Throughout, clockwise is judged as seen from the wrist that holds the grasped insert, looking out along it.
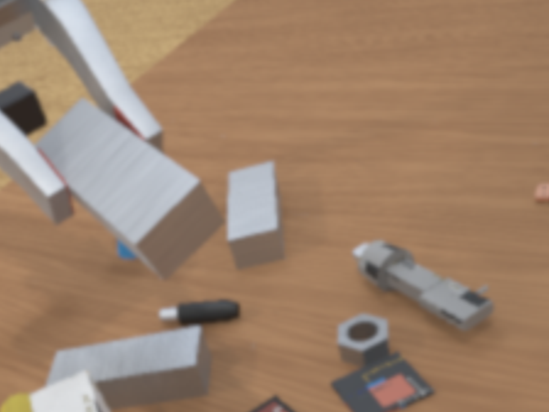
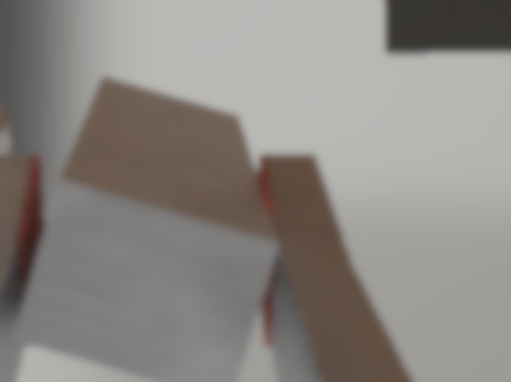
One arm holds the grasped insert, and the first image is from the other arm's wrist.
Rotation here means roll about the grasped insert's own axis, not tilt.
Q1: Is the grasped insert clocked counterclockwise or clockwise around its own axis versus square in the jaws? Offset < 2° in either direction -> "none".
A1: clockwise
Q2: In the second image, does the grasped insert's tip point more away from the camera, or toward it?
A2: away
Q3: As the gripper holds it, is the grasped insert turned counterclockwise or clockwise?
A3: clockwise
